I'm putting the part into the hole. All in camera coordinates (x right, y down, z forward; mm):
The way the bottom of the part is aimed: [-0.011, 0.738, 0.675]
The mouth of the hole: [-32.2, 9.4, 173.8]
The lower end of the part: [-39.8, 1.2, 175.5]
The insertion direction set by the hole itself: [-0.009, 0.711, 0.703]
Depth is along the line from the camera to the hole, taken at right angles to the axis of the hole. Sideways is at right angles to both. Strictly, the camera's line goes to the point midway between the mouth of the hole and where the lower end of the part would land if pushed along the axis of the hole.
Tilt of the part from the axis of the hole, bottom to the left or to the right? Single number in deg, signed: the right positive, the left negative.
-1
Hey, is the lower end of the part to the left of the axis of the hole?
yes
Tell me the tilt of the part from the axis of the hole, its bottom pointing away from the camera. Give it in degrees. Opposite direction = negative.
-2
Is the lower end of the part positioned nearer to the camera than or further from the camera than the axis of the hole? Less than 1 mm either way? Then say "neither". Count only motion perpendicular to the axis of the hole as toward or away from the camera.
further
